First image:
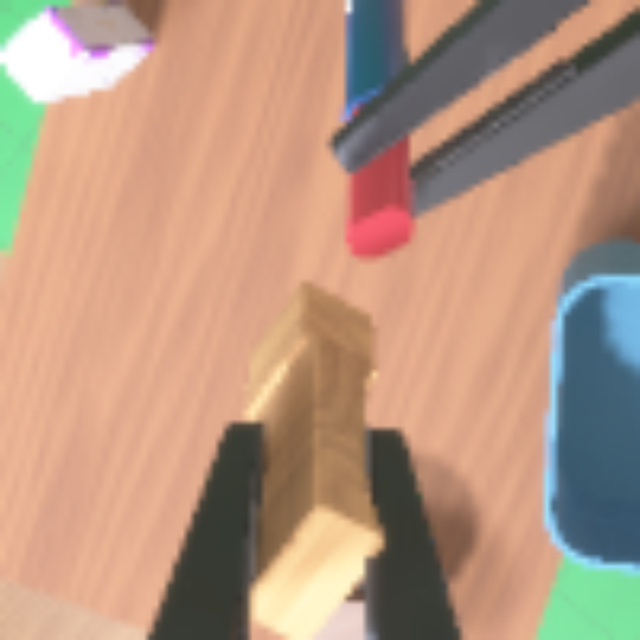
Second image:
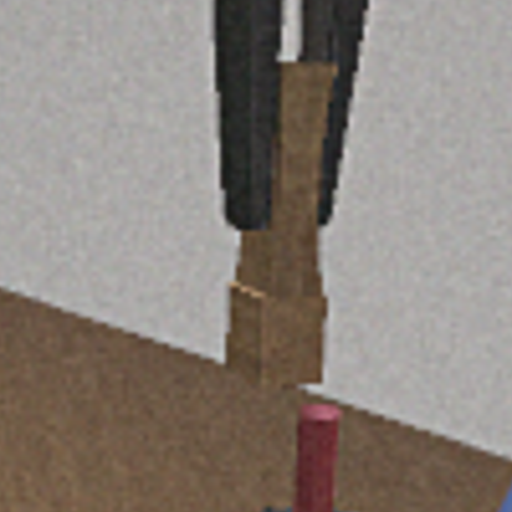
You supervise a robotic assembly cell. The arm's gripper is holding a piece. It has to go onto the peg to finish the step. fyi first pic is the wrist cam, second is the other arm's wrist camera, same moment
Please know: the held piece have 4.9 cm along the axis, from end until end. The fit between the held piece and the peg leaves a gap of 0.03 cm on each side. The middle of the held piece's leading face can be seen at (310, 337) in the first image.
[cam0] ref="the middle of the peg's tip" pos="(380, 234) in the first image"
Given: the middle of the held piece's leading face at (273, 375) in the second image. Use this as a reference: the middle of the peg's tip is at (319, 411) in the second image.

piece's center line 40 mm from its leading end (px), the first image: (311, 523)
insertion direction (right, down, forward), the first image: [0.03, -0.44, 0.90]
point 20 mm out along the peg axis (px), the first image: (382, 311)
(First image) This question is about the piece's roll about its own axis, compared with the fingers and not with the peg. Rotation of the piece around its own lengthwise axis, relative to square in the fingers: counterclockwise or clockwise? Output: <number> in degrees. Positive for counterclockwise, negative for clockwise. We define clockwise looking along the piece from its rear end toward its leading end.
-30
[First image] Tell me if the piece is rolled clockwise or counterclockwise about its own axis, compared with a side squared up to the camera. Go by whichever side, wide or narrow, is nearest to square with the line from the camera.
clockwise
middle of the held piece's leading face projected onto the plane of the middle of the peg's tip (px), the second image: (272, 386)
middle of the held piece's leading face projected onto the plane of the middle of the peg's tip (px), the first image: (310, 330)
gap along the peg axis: 1.7 mm
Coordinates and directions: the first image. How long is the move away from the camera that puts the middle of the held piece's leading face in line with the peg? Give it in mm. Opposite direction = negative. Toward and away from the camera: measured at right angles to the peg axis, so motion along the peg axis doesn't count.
-15.3
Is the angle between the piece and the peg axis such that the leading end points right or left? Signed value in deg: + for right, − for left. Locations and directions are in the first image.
-2
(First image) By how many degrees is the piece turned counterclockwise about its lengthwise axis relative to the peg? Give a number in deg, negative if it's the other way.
+27
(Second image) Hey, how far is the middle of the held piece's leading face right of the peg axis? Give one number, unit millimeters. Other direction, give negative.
-7.6
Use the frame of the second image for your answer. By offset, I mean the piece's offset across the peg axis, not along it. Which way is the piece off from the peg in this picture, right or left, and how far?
Left, 7.6 mm
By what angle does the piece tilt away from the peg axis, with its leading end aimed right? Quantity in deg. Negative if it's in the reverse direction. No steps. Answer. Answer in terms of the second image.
+1
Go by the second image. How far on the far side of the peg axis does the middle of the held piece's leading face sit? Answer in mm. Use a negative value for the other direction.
+16.1
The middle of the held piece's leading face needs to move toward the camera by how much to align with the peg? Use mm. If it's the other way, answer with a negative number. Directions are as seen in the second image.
+16.1
